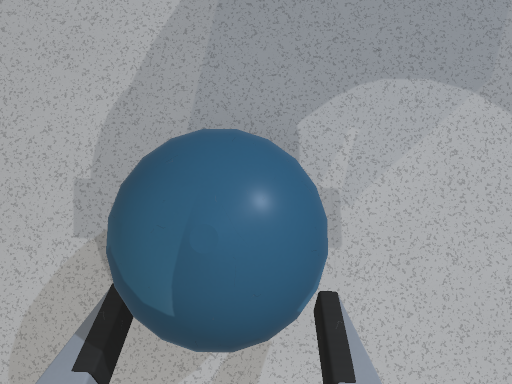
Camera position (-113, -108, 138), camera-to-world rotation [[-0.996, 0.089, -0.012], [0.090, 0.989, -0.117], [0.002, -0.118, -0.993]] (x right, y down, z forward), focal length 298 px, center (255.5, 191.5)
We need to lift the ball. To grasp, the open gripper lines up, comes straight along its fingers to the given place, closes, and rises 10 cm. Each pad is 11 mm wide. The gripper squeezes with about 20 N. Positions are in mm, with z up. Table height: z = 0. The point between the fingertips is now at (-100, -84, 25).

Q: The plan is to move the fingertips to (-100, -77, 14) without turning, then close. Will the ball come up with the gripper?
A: No.

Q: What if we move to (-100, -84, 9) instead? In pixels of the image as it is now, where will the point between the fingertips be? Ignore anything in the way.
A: (229, 288)

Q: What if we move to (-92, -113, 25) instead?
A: (199, 219)
